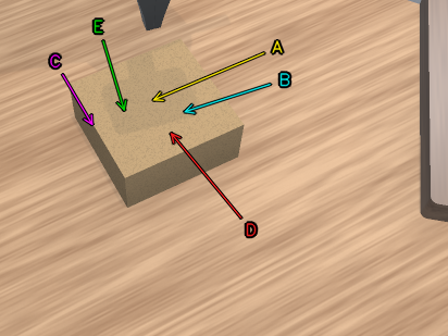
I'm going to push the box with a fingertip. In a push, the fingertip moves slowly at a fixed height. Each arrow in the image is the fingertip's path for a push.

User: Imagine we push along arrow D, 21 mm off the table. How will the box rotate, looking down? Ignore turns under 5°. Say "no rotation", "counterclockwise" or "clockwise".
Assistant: no rotation
